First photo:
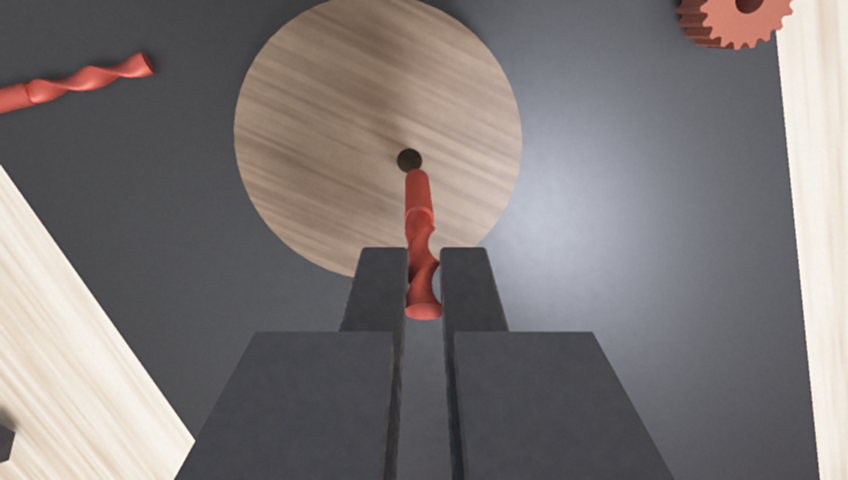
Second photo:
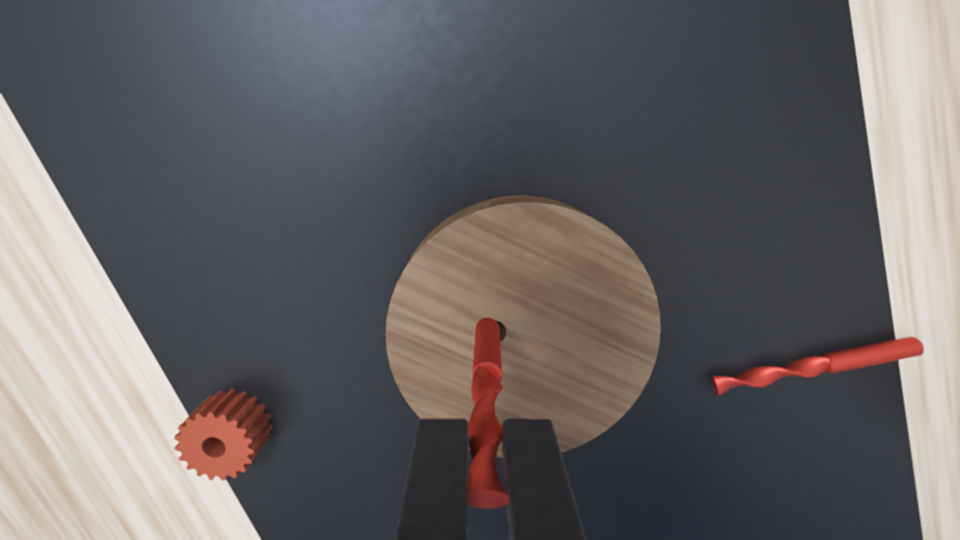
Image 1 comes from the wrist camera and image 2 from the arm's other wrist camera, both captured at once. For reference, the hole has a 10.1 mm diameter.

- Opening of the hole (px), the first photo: [409, 161]
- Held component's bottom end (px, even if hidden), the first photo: [416, 179]
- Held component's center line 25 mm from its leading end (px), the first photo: [418, 202]
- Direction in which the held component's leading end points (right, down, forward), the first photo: [-0.03, -0.41, 0.91]
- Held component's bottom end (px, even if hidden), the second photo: [487, 327]
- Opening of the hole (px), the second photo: [494, 332]
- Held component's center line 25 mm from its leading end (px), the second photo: [487, 354]
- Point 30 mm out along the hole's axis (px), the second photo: [497, 365]
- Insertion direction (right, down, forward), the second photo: [-0.01, -0.25, 0.97]
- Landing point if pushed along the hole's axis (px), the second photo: [486, 320]
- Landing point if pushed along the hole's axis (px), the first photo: [417, 173]

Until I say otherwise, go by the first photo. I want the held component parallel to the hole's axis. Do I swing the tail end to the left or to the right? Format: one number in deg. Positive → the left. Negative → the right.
2

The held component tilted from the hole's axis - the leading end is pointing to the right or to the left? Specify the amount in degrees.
2° left

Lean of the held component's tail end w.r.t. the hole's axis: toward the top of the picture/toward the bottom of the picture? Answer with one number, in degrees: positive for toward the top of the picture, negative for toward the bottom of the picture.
-1

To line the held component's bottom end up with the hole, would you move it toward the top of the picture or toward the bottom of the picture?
Up

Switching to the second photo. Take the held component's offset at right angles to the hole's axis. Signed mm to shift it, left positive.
-2.4 mm
